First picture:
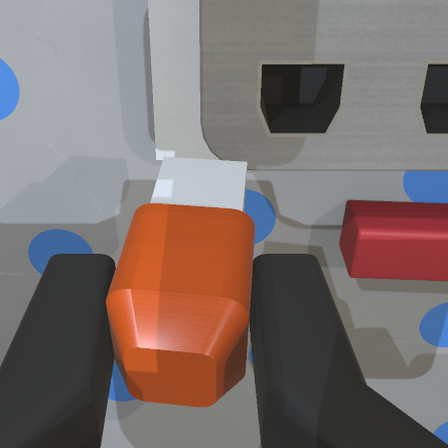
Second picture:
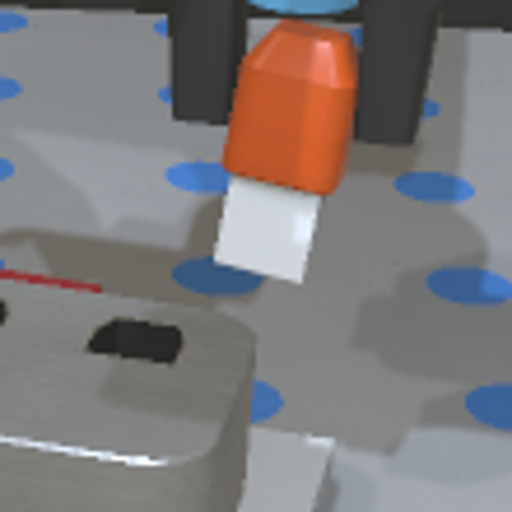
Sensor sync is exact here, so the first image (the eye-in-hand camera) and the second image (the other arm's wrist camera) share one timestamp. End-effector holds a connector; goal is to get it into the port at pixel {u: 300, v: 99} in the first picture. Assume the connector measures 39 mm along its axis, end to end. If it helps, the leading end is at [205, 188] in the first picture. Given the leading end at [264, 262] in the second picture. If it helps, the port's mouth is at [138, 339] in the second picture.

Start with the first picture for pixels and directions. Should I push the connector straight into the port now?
No. Swing the connector's back end 7° to the right and 7° nearer to the camera, pivoting on its leading end. Move the connector 19.4 mm to the right and 10.0 mm nearer to the camera. Then push it straight in.
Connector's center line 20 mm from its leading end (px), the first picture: [190, 268]
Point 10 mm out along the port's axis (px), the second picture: [141, 284]
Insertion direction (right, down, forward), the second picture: [-0.06, 0.91, 0.42]
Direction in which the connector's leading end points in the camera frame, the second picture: [-0.19, 0.93, 0.30]
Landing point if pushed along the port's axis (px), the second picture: [259, 322]
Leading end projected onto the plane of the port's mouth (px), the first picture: [206, 160]

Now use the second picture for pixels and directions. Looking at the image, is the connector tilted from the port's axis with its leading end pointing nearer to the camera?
Yes
